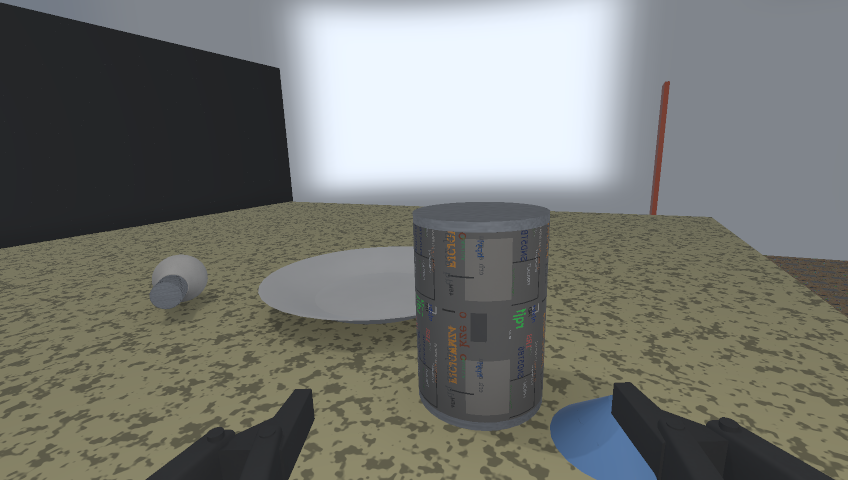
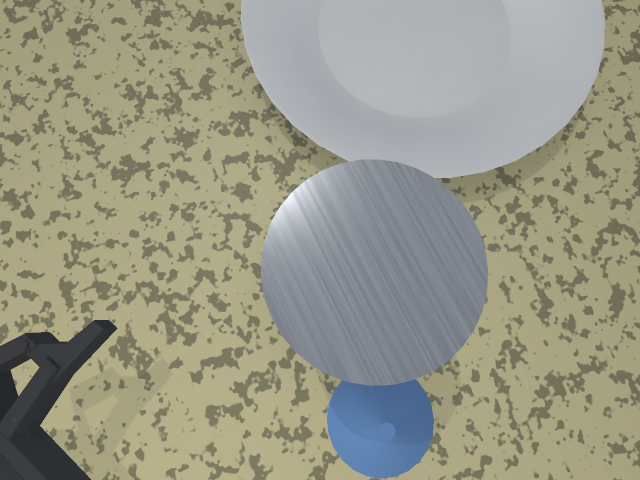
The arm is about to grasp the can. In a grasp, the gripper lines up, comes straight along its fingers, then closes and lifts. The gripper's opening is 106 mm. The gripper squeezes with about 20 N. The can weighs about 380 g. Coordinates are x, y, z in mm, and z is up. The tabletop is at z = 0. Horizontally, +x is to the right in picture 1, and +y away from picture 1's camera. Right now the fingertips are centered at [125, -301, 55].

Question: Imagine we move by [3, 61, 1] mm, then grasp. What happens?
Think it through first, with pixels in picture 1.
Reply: Open fingertips: [353, 326] and [561, 322]
Their height above the table: 56 mm
Way in: clear.
The fingers overlap it by 8 mm from their tips.
They meet a corner or a slope.
That's too steep for friction to hold.
Answer: It slips out as the fingers close.

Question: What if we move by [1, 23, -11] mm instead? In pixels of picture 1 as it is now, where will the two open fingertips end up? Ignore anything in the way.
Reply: [332, 392] and [586, 387]
